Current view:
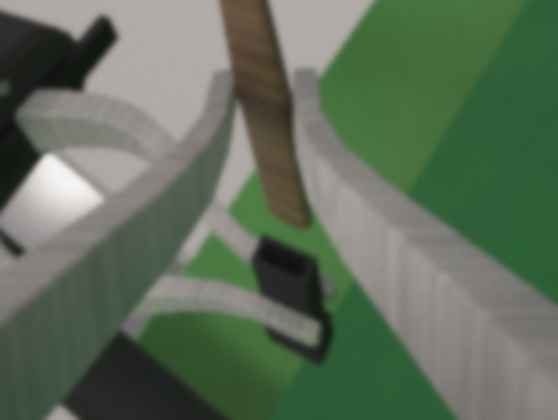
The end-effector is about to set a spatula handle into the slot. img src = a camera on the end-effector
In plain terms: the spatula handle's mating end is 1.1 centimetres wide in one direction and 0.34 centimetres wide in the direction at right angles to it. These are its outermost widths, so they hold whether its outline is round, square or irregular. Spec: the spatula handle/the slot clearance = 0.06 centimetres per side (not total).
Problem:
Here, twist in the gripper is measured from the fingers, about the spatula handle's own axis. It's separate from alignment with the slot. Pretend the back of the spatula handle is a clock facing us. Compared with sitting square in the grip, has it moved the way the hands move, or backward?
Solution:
It has moved the way the hands move, 28°.
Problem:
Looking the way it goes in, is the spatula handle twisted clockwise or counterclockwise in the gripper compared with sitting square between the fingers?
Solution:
It's twisted clockwise in the gripper.
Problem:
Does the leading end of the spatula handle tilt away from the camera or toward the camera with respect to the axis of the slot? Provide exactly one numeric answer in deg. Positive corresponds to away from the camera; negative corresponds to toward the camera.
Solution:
3
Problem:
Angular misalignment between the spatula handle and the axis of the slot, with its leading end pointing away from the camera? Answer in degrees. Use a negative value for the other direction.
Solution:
3
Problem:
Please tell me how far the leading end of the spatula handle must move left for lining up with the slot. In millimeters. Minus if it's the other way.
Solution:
3.5
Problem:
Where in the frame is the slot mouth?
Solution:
x=283, y=259
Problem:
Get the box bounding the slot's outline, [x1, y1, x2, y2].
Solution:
[259, 243, 307, 276]
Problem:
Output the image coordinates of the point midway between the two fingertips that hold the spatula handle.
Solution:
x=265, y=82
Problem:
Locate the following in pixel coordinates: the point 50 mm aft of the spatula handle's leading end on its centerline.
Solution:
x=264, y=96
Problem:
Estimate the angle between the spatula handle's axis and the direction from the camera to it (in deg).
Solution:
23 deg
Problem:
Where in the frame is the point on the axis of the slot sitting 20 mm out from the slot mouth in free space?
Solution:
x=274, y=219
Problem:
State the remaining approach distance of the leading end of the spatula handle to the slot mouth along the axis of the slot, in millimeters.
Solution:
17.7 mm
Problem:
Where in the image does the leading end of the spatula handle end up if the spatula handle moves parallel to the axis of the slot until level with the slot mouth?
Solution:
x=297, y=255
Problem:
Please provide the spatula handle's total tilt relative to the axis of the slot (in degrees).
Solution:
3 deg
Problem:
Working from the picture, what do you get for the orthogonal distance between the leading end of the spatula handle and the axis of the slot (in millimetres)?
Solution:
3.5 mm
